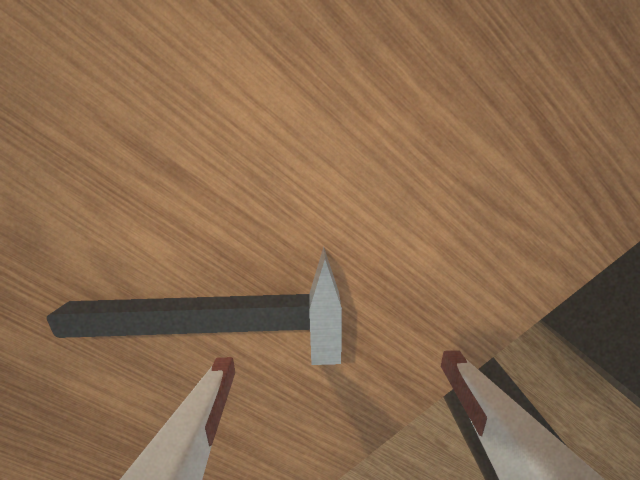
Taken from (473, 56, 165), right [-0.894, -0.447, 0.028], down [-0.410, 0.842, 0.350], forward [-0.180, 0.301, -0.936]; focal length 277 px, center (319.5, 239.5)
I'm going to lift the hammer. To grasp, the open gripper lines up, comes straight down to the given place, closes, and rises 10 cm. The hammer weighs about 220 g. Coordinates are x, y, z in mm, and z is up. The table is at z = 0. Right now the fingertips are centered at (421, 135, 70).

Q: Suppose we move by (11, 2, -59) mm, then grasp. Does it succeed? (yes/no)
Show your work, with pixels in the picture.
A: Open fingertips: (240, 289) and (384, 286)
Their height above the table: 11 mm
Way in: clear.
The fingers overlap it by 9 mm from their tips.
Width at the pads: 15 mm
Once gripped, the pads press on it about 15° from head-on.
Weight: about 220 g
Center of mass: (308, 316), 25 mm horizontally from the middle of where it's gripped
The pads can hold that.
Answer: yes

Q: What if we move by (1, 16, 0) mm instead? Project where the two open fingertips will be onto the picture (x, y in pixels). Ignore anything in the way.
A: (220, 389) and (420, 382)

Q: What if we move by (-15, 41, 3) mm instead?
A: (232, 438) and (420, 432)

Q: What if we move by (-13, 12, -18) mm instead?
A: (257, 363) and (432, 358)

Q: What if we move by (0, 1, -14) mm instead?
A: (241, 343) and (427, 338)

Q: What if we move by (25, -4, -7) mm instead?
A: (189, 328) and (394, 322)

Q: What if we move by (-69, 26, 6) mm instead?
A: (345, 457) and (528, 450)

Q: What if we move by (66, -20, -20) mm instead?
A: (120, 249) and (328, 244)

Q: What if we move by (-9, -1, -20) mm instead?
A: (261, 338) and (439, 333)
